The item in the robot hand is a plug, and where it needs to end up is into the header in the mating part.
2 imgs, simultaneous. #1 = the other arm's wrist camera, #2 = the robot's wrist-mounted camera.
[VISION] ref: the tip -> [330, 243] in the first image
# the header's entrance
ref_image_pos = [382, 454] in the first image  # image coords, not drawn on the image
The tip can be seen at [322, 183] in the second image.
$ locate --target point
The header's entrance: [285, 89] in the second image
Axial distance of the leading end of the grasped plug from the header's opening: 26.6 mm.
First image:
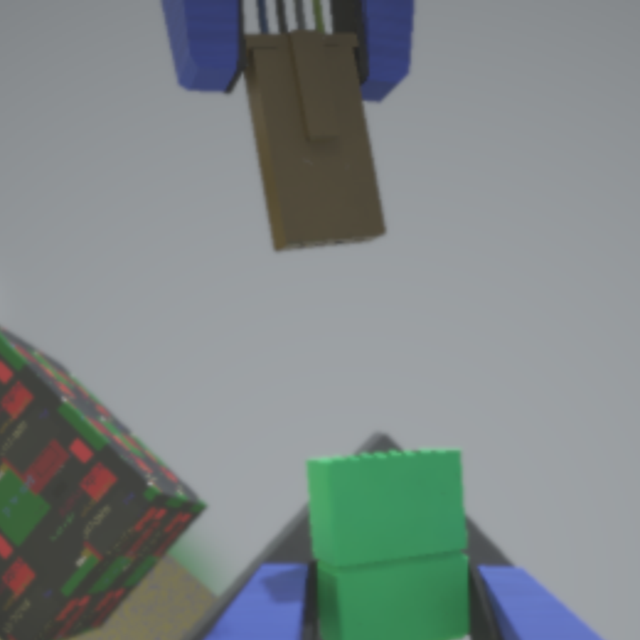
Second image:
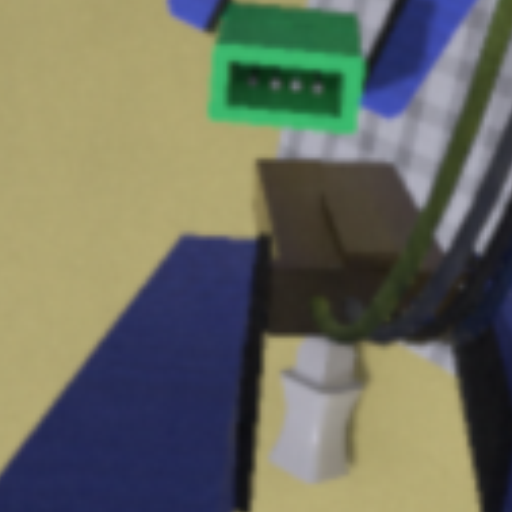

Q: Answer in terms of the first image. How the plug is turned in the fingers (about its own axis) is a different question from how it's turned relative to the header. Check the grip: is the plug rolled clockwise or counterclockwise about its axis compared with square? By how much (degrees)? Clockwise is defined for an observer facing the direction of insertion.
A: Counterclockwise, 0.2°
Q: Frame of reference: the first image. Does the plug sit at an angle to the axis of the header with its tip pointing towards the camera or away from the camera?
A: Away
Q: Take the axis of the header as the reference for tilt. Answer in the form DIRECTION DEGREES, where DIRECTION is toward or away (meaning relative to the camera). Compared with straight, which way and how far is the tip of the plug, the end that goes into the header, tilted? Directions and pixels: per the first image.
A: away 5.1
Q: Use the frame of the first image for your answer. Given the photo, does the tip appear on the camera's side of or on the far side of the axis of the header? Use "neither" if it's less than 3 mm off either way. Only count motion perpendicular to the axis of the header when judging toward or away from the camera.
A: neither
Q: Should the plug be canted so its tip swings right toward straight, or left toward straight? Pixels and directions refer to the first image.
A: Left
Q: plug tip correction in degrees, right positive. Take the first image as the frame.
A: -5.0
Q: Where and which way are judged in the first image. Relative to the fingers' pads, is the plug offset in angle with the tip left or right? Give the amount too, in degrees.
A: Right, 6.6°
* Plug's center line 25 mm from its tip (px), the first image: [298, 61]
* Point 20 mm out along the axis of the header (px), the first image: [370, 293]
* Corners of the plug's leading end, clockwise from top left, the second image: [254, 156], [392, 160], [387, 210], [252, 207]
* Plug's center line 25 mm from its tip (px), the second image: [362, 288]
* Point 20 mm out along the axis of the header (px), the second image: [280, 146]
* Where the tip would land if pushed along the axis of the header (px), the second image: [321, 101]
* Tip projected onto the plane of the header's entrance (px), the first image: [347, 457]
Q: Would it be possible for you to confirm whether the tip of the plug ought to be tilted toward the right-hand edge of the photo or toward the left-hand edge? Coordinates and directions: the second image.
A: It ought to be tilted toward the right-hand edge.
